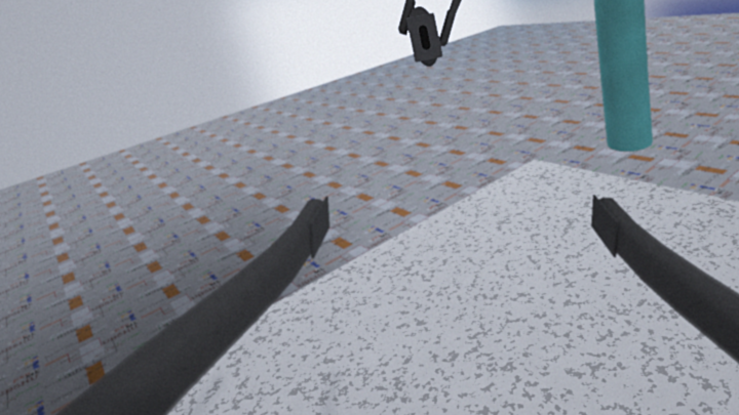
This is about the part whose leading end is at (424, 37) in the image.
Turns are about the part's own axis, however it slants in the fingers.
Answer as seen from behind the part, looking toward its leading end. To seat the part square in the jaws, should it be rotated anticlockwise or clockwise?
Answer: anticlockwise
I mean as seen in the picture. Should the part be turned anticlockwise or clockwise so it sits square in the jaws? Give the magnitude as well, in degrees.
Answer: 27° clockwise
